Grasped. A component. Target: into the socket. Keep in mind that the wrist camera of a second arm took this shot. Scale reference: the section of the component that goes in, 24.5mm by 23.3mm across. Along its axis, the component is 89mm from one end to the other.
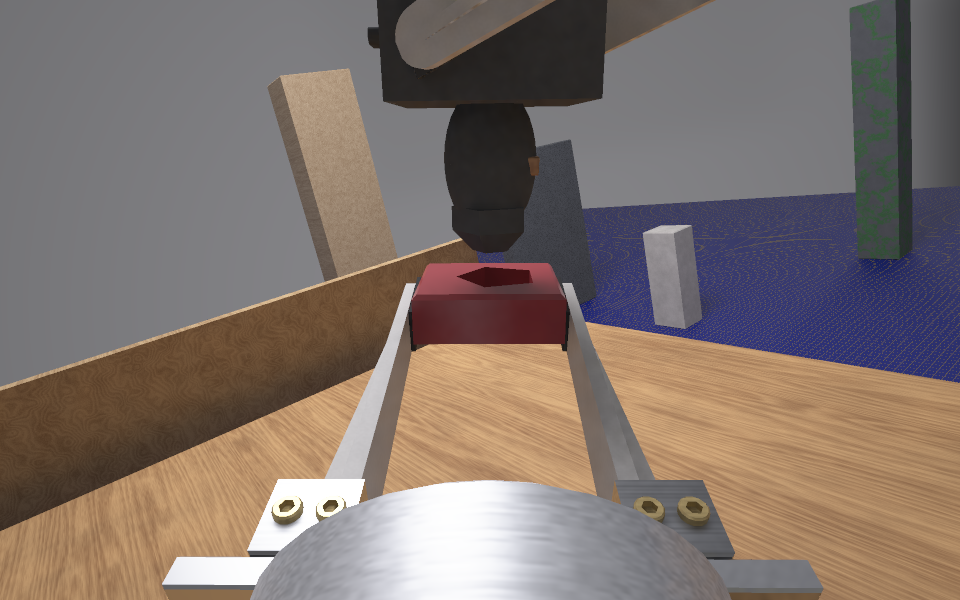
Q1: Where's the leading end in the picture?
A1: (490, 249)
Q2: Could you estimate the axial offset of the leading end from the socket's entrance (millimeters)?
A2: 10
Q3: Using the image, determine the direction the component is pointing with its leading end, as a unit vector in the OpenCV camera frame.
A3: [0.01, 0.95, 0.30]
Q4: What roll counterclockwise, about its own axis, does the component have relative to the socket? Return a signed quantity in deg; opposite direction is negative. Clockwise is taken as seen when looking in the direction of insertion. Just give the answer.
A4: 2
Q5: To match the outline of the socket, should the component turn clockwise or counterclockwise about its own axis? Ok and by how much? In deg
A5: 2 degrees clockwise
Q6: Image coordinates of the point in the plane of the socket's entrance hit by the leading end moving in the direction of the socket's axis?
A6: (491, 277)
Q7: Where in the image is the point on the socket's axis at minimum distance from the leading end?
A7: (497, 248)
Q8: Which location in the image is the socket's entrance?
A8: (497, 276)
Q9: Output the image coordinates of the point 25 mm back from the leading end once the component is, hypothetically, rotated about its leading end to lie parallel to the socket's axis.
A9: (490, 173)
